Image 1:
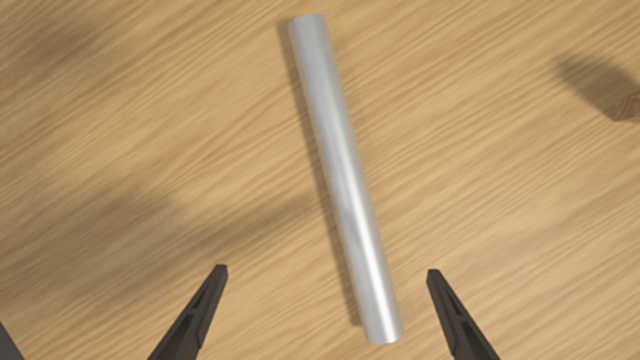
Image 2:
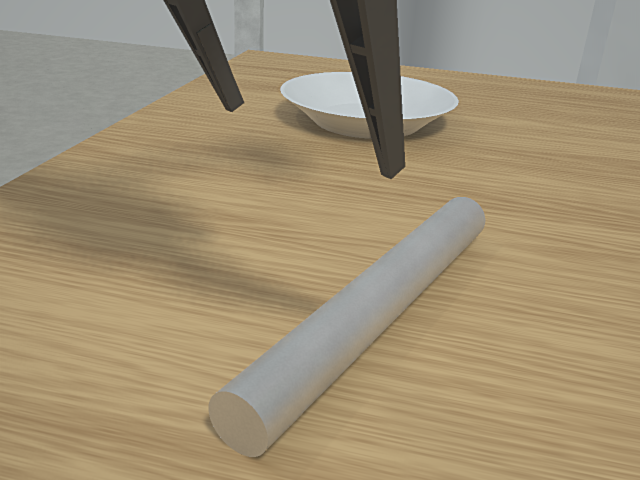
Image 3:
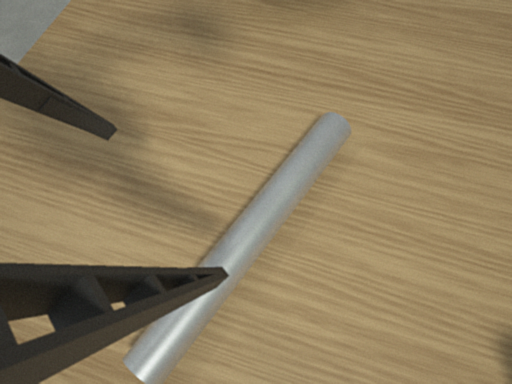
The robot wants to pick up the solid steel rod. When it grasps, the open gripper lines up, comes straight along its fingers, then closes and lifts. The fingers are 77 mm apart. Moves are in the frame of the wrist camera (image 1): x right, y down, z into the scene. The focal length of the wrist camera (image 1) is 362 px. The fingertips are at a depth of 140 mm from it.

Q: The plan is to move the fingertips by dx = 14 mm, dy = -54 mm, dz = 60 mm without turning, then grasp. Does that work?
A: No.

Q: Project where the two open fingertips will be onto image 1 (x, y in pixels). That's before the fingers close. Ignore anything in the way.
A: (280, 147) and (419, 149)

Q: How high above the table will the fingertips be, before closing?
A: 25 mm

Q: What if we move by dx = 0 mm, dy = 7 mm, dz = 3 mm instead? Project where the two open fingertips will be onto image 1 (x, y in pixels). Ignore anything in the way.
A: (230, 286) and (424, 290)
